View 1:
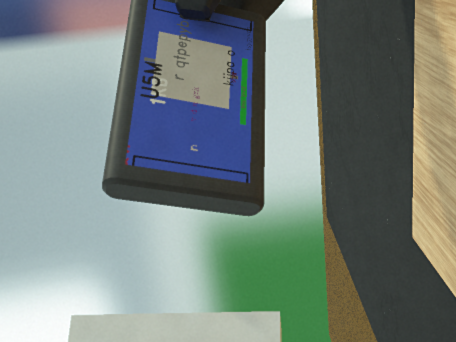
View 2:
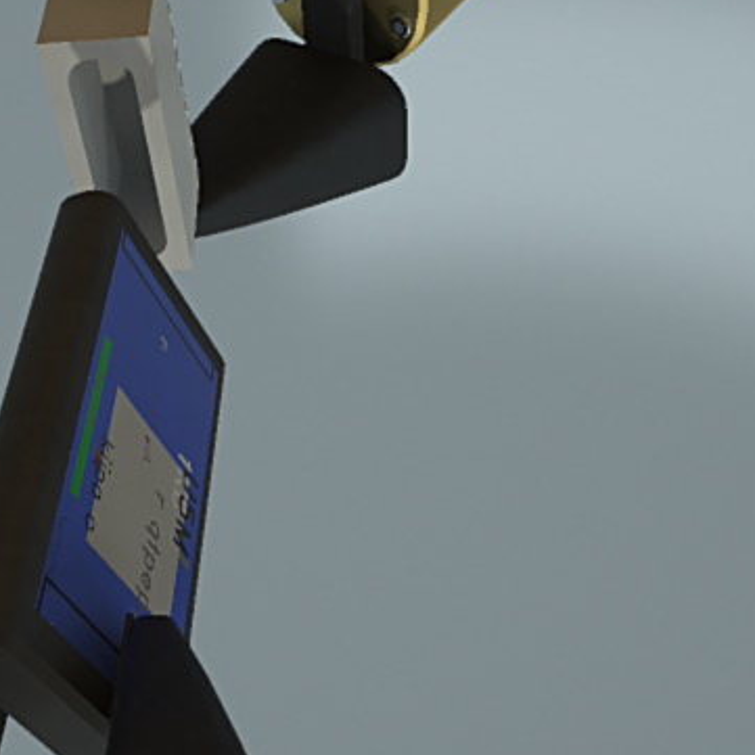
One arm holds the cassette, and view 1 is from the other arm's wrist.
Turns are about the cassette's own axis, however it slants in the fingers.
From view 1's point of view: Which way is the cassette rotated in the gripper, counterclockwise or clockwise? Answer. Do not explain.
Clockwise

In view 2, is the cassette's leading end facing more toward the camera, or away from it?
Away

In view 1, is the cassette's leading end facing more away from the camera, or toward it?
Toward

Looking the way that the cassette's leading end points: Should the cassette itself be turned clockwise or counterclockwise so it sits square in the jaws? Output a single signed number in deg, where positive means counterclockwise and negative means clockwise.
-20
